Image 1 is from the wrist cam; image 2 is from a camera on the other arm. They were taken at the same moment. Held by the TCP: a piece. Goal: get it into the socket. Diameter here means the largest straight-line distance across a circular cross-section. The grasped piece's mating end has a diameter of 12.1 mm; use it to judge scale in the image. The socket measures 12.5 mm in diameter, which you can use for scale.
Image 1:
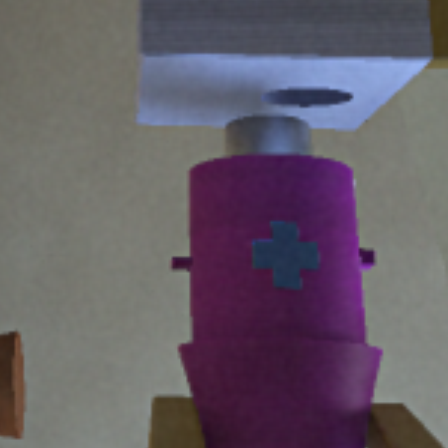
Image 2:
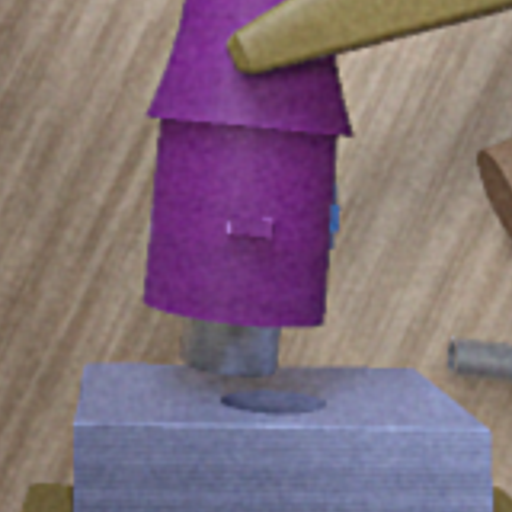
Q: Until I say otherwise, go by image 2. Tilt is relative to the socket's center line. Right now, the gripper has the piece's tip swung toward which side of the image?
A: Left
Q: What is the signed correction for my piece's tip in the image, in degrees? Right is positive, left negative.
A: 5.1°
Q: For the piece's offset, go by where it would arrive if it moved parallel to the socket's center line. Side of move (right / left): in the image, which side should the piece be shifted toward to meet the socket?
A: Right
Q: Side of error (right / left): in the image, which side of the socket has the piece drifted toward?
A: Left
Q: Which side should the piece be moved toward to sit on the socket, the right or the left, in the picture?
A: right
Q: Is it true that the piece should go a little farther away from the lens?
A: No
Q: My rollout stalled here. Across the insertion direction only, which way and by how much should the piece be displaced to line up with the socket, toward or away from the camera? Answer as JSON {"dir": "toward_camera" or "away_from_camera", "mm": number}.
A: {"dir": "toward_camera", "mm": 4}
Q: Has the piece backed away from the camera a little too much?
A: Yes
